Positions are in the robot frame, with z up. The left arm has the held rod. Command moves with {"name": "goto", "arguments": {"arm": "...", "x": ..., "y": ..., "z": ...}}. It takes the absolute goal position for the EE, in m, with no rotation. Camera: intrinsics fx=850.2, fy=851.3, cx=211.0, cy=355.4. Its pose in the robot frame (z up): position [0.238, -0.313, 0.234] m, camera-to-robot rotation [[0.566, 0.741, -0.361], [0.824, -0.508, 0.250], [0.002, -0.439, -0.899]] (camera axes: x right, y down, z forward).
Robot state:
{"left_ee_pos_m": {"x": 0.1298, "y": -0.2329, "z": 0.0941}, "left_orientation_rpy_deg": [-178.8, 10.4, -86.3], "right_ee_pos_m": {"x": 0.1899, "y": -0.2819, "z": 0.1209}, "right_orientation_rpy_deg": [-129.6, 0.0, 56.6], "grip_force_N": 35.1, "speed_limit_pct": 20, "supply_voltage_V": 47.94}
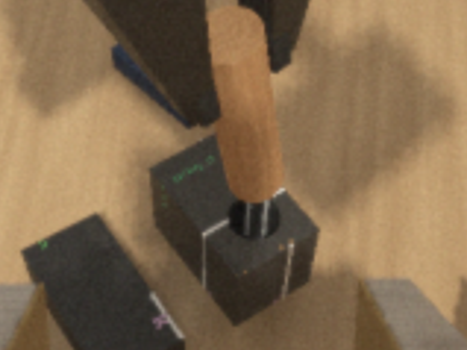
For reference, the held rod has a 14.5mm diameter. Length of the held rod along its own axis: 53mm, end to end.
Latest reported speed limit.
20%
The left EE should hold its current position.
{"name": "goto", "arguments": {"arm": "left", "x": 0.1298, "y": -0.2329, "z": 0.0941}}
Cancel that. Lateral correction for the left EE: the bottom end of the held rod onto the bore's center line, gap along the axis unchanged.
{"name": "goto", "arguments": {"arm": "left", "x": 0.1244, "y": -0.2280, "z": 0.0941}}
